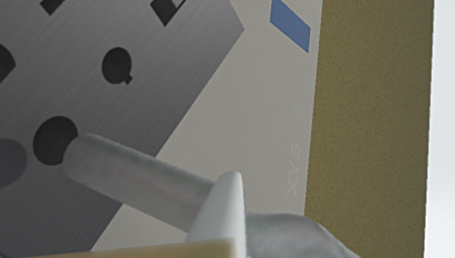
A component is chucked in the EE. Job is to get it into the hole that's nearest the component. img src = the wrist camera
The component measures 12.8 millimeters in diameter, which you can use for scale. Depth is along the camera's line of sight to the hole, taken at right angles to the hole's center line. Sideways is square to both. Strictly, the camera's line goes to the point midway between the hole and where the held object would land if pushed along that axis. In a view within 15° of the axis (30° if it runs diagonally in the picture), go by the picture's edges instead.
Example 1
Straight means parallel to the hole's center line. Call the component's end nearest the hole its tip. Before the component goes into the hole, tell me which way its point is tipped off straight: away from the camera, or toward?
Toward

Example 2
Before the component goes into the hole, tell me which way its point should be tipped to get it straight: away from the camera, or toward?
Away

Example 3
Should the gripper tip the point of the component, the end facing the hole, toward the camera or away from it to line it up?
Away from it

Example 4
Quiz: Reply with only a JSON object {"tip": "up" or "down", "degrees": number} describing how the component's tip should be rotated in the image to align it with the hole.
{"tip": "down", "degrees": 2}

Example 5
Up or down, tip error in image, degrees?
Up 2°

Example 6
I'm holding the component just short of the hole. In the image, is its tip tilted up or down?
Up

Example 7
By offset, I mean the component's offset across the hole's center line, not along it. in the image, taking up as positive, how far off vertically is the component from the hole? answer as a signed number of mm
-1.5 mm

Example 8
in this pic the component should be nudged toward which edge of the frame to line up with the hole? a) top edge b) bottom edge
a

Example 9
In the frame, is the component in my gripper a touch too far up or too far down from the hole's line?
down
